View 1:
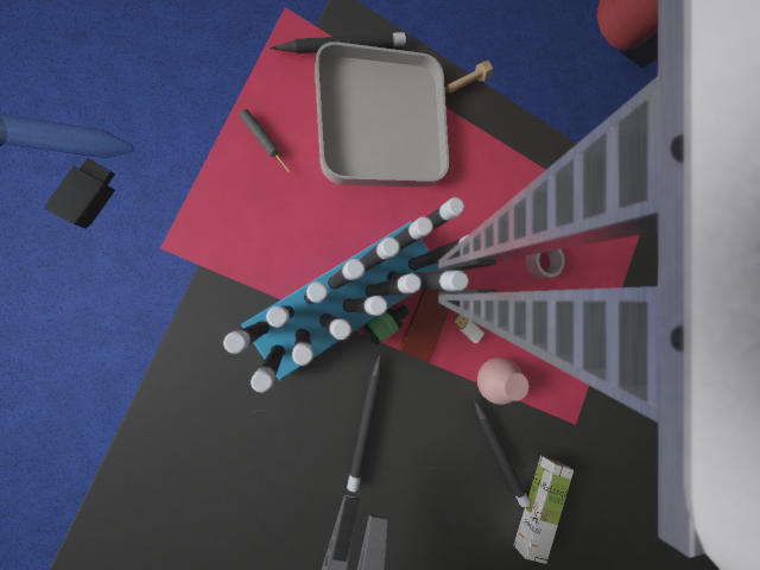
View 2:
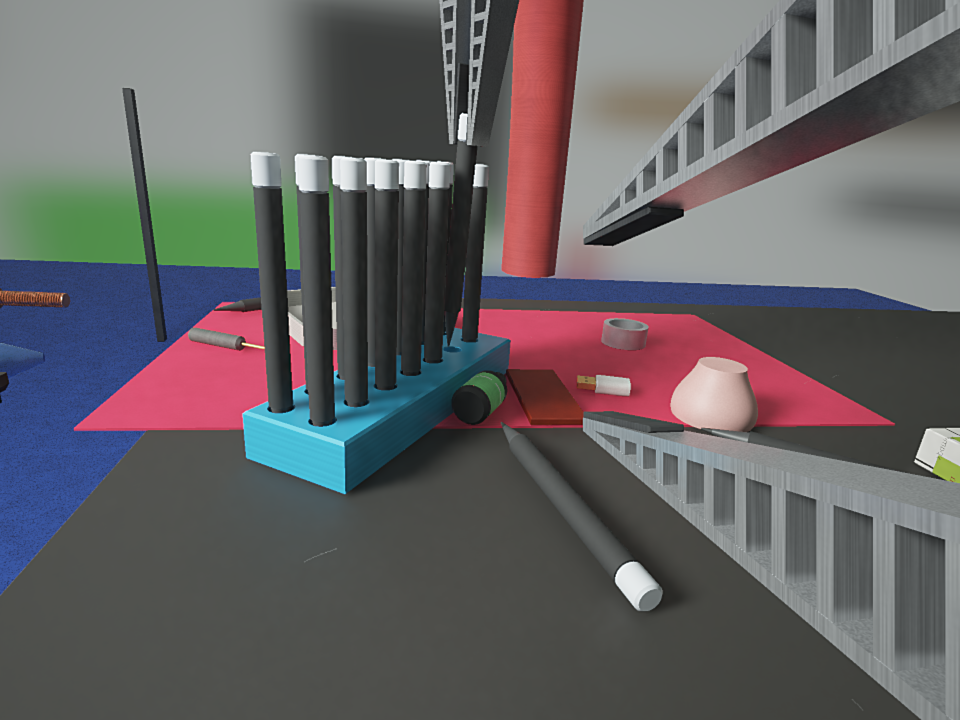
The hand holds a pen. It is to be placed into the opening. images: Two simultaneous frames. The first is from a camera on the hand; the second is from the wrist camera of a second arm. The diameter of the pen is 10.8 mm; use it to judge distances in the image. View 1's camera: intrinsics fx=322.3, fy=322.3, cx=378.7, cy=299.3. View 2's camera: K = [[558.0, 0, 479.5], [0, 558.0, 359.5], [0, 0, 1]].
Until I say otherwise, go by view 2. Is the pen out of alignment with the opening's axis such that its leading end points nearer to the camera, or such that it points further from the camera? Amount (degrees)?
further, 4°
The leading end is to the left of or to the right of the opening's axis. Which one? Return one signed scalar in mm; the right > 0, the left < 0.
-2.6
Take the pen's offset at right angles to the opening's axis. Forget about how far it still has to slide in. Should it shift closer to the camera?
No
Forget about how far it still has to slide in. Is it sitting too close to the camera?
Yes
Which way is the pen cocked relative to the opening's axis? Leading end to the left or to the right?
left
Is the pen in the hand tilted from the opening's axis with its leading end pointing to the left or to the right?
left
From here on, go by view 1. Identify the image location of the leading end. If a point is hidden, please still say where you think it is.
(390, 279)
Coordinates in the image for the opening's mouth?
(393, 277)
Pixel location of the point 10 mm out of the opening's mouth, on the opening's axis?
(396, 276)
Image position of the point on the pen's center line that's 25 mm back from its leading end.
(398, 279)
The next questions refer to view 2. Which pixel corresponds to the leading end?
(448, 346)
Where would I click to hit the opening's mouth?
(452, 349)
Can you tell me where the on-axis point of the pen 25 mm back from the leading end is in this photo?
(452, 307)
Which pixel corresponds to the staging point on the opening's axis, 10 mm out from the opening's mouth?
(453, 334)
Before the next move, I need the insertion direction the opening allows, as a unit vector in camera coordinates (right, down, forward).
[-0.06, 0.94, 0.34]
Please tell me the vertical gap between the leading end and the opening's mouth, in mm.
3.1 mm
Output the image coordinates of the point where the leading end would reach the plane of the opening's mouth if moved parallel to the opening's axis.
(448, 351)
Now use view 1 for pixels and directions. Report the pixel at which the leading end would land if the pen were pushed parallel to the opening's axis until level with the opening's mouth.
(389, 279)
